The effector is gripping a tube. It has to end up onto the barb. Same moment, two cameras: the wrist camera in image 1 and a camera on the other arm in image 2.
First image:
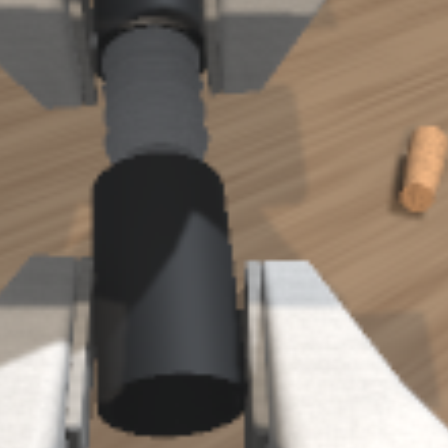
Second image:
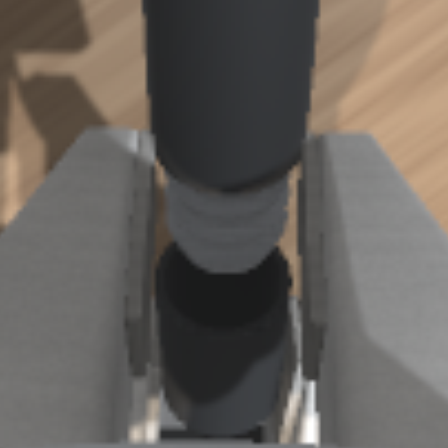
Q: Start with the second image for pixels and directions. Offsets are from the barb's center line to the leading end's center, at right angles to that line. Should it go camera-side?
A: No.
